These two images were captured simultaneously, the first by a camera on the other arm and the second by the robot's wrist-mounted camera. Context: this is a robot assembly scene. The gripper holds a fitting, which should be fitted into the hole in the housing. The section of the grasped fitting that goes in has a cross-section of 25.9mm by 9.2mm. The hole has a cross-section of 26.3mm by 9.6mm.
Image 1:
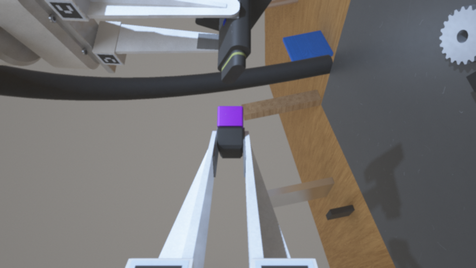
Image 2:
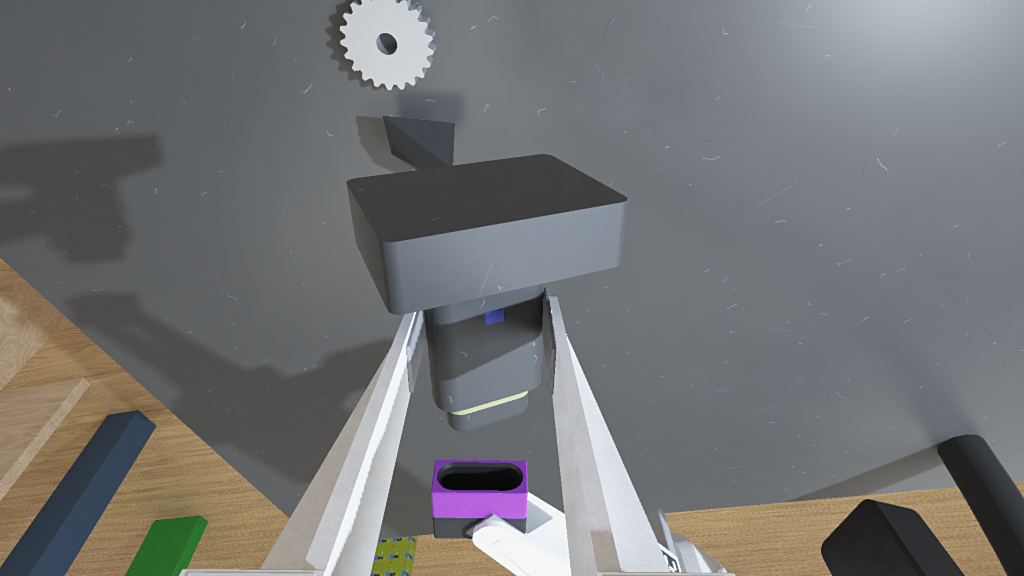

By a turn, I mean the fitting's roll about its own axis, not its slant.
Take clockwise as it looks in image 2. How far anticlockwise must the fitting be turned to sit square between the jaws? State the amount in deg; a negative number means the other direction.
-24
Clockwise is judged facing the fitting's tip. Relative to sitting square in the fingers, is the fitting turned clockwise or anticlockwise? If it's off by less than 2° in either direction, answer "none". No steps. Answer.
clockwise
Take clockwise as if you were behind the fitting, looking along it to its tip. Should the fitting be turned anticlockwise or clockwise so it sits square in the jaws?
clockwise
